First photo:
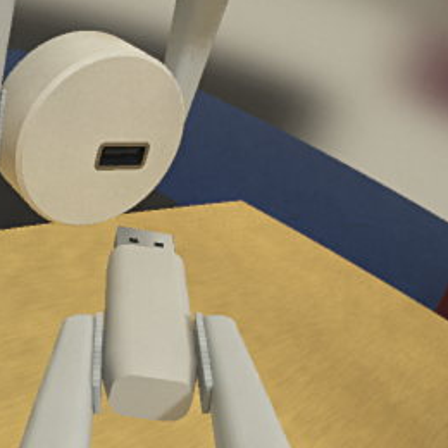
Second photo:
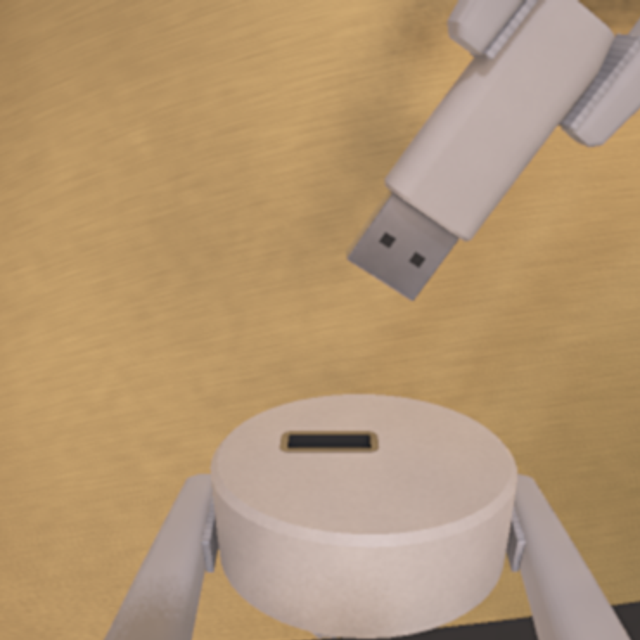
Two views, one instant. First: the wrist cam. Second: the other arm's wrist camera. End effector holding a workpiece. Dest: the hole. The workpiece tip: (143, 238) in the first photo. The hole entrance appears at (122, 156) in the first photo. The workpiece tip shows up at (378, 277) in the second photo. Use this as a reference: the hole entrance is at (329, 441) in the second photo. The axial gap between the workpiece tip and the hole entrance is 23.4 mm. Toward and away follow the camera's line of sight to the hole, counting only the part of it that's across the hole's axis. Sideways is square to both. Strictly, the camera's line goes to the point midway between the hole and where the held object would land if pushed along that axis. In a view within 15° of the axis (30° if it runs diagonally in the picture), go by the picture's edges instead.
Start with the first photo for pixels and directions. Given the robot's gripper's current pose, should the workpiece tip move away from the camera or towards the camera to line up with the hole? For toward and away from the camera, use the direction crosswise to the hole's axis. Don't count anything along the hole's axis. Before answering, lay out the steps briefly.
The first photo: tip at (143, 238), hole at (122, 156)
The second photo: tip at (378, 277), hole at (329, 441)
Let g be the gap along the axis, d the offset away from the first photo's camera, and s the offset downward in the first photo
s ≈ 10.9 mm
In the first photo it looks 14.6 mm out along the axis: 0.68 g + 0.73 d - 0.04 s = 14.6
In the second photo it looks 7.4 mm across the axis (right is positive): -0.82 d + 0.58 s = 7.4
Solving: g = 23.5 mm, d = -1.3 mm
Answer: away

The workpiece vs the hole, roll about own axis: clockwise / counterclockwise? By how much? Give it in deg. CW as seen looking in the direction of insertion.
counterclockwise, 3 degrees

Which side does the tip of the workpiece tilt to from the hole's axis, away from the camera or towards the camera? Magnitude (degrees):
away, 28 degrees

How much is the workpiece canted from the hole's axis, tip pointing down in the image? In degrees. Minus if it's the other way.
-18

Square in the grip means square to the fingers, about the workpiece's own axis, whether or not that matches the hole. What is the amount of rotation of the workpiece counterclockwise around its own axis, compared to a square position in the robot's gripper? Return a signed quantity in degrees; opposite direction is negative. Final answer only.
-11
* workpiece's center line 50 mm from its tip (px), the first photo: (150, 396)
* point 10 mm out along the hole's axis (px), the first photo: (145, 175)
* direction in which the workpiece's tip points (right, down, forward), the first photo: [0.00, -0.58, 0.81]
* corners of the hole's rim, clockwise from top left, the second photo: (288, 434), (370, 434), (371, 449), (286, 449)
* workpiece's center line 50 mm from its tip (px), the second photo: (574, 15)
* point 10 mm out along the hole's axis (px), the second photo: (329, 380)
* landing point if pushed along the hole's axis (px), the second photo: (375, 418)
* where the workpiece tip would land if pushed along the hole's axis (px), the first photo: (88, 187)
